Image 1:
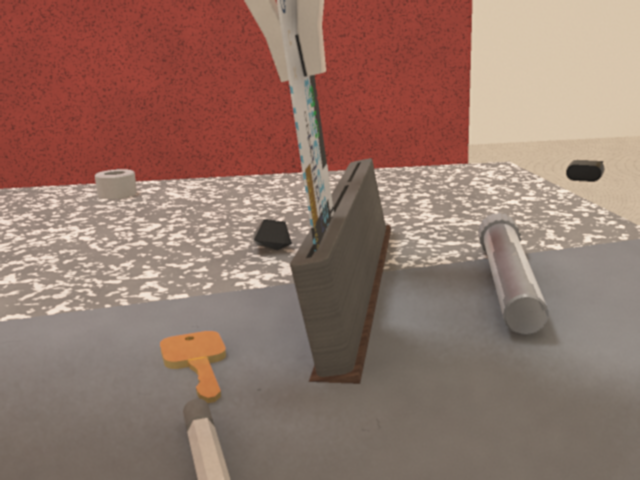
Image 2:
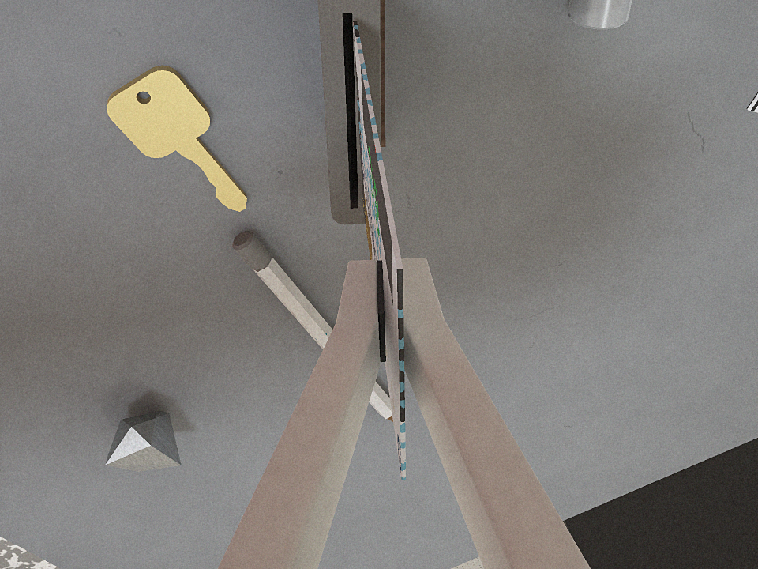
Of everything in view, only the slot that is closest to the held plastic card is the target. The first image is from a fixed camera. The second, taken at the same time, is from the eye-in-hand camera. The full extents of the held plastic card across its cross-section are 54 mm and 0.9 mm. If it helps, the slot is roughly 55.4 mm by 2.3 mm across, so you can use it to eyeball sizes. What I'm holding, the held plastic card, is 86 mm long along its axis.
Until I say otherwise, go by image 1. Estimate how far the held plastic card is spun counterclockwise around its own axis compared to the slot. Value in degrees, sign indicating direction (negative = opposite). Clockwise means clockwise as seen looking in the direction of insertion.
1.3
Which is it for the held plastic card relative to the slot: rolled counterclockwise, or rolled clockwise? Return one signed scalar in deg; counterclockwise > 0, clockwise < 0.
1.3
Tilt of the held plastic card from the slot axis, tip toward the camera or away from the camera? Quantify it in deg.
away, 1.0 degrees
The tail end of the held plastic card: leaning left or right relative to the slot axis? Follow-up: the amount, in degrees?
right, 4.5 degrees
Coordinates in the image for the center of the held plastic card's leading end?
(325, 230)
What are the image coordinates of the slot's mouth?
(320, 235)
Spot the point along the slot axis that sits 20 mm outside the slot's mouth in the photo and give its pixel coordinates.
(309, 186)
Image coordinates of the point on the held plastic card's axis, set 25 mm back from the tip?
(315, 167)
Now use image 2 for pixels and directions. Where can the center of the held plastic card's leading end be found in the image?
(360, 124)
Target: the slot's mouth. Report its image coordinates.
(351, 120)
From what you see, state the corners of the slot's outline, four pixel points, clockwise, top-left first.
(342, 13), (352, 13), (358, 207), (350, 208)
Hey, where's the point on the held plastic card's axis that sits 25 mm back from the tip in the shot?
(369, 181)
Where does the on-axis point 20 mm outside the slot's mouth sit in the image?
(350, 164)
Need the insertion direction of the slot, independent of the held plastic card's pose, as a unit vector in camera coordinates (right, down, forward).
[-0.02, -0.67, 0.74]
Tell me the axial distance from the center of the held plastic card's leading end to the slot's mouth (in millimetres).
1.7 mm
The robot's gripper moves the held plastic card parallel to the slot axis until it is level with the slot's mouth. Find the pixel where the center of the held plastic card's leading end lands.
(360, 120)
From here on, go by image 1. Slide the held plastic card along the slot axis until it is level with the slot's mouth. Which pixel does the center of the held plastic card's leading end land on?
(326, 234)
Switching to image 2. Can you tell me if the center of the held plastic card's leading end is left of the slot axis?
no
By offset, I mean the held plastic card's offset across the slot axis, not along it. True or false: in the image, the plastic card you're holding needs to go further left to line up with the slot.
True
